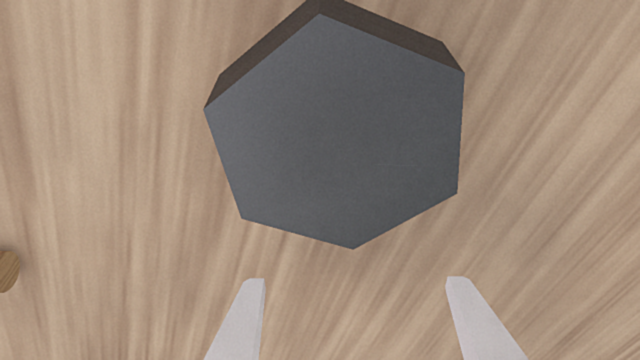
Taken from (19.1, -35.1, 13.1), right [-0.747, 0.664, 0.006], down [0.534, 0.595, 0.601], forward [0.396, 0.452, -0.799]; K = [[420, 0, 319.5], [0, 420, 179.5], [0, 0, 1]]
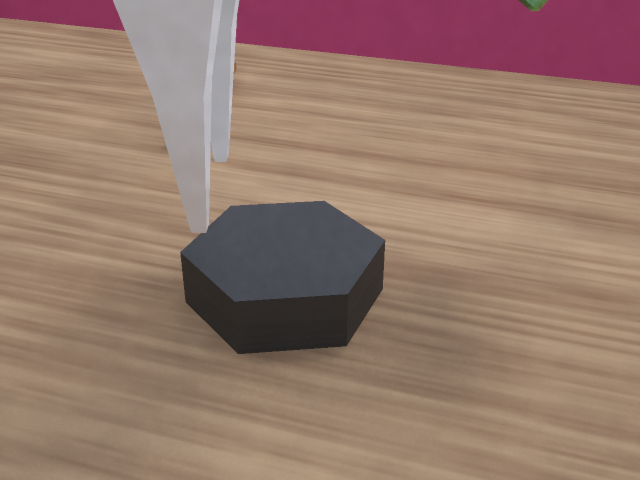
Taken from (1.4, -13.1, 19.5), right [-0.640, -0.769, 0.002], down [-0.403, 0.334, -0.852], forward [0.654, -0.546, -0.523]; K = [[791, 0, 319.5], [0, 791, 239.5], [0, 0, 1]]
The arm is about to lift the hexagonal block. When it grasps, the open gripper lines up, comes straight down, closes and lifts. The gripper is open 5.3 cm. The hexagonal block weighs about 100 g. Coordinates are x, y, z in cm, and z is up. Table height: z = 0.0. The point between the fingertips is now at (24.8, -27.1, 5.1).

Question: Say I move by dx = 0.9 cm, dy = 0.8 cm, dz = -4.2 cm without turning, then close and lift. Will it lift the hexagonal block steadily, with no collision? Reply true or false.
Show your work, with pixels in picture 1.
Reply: Open fingertips: (274, 218) and (410, 216)
Their height above the table: 0.9 cm
Way in: clear.
The fingers overlap it by 1.5 cm from their tips.
They meet a corner or a slope.
That's too steep for friction to hold.
Answer: false
